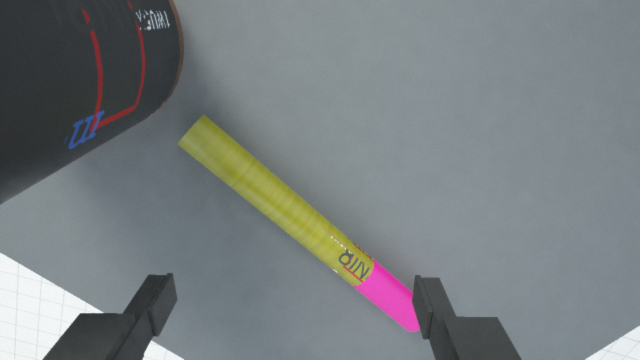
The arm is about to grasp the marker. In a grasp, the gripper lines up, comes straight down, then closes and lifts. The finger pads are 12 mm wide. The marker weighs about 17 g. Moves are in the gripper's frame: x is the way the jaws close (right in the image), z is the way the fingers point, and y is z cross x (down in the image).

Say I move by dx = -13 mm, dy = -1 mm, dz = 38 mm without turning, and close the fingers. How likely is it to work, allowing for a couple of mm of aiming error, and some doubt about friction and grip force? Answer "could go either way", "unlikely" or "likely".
could go either way

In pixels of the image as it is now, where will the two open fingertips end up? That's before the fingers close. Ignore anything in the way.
(177, 229) and (367, 231)

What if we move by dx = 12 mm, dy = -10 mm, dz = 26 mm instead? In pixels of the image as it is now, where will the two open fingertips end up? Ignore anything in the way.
(222, 227) and (430, 229)
